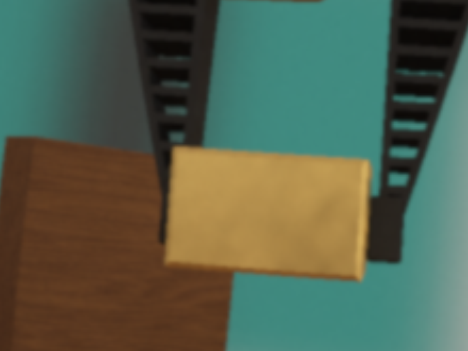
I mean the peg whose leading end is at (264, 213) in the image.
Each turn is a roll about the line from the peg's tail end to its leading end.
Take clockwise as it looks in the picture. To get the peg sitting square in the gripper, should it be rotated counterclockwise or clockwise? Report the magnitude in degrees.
0°
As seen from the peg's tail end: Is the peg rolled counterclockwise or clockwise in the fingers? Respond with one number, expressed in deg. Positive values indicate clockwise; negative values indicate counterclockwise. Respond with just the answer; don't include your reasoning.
0
